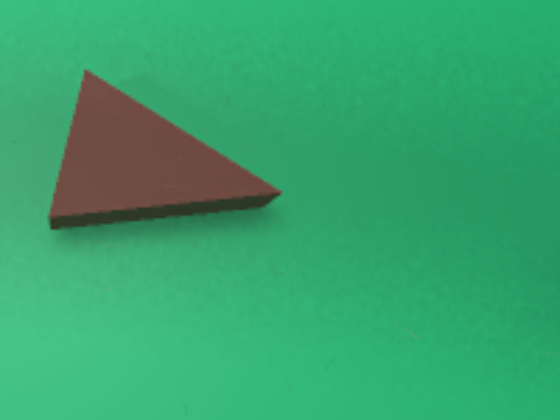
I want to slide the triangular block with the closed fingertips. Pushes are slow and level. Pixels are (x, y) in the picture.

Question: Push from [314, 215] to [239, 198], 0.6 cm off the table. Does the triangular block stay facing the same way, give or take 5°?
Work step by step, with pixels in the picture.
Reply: In the picture, it goes mostly left.
The center of mass is at [135, 168]. Projected to the push's height, it's at [133, 173].
The push's line passes through the center of mass.
Pushing left, through the center of mass, slides it with almost no turn.
Answer: Yes.
